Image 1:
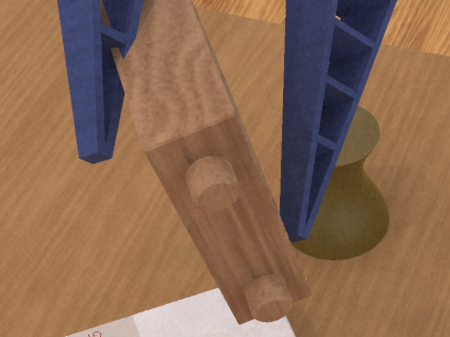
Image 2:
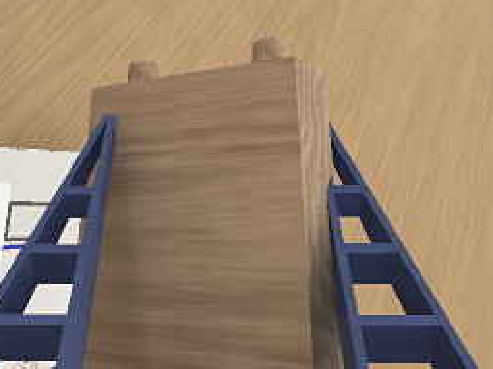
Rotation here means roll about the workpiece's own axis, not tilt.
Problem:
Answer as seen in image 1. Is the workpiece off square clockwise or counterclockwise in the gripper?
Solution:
clockwise
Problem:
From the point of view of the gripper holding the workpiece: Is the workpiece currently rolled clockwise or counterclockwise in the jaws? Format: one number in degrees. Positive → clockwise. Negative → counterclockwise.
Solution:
-31
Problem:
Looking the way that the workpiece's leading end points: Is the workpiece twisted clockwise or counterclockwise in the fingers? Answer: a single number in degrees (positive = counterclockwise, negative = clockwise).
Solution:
31
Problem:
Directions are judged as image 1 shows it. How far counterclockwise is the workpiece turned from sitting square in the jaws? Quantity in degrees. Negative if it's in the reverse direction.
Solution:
-31
